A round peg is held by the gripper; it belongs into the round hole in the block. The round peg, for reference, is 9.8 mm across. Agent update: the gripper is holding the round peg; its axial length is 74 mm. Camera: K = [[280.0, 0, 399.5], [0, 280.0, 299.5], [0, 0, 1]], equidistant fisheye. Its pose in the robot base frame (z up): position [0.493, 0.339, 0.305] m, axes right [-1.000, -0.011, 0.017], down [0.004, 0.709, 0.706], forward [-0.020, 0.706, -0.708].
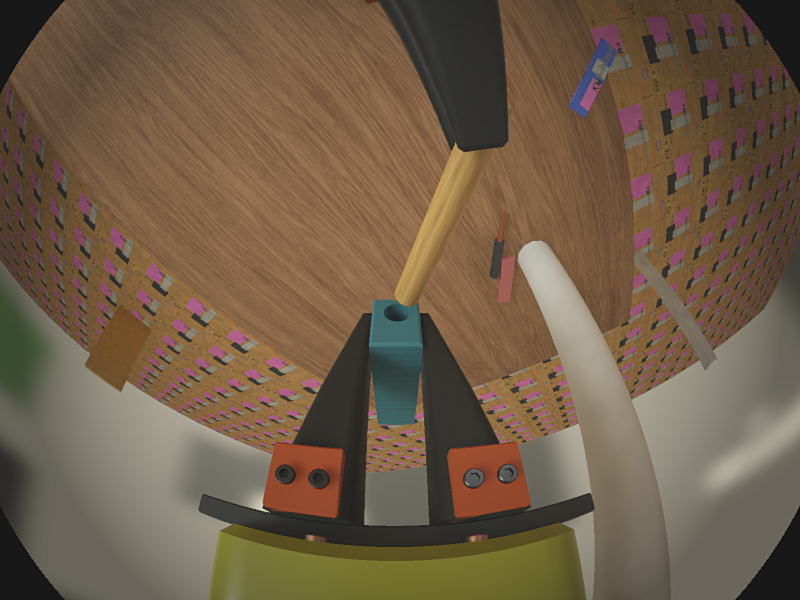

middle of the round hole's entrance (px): (397, 312)
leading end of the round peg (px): (406, 296)
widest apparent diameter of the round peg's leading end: 25 px
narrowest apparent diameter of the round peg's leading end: 18 px
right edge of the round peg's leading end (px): (419, 298)
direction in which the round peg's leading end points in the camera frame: [-0.27, 0.62, 0.74]
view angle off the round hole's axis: 48.7 deg
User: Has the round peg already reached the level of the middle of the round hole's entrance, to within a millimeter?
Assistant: no
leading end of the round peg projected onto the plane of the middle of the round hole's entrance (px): (406, 309)
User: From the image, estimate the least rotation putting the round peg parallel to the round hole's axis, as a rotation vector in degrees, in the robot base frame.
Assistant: [11, -2, 15]
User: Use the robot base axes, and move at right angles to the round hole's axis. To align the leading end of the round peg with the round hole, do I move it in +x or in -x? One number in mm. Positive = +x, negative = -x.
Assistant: 3.7
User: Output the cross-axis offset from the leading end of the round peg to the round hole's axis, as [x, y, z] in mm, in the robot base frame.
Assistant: [3.7, -0.2, 1.9]
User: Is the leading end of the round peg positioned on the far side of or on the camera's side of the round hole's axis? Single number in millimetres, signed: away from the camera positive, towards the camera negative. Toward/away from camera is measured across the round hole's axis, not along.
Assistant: 2.1
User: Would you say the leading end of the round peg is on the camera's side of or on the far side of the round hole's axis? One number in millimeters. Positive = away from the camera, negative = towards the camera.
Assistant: 2.1
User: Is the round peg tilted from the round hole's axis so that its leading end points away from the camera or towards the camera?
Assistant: away
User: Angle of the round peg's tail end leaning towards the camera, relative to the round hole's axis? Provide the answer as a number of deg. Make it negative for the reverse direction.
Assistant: 10.8
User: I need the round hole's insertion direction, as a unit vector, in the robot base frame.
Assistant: [0.00, 0.99, 0.11]
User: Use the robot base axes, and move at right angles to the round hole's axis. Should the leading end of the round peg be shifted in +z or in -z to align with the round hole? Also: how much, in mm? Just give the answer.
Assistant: +z, 1.9 mm
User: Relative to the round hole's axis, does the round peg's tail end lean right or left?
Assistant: right
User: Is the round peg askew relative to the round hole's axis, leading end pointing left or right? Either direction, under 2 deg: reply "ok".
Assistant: left
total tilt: 18.7 deg
